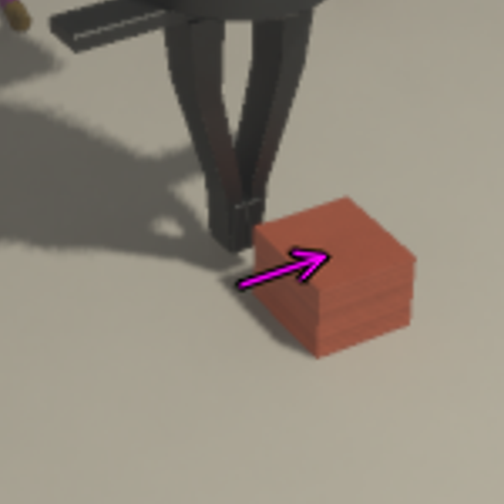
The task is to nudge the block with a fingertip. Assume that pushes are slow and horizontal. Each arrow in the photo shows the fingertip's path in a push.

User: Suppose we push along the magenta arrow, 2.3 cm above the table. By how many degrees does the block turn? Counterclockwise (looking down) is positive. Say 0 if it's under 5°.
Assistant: 0
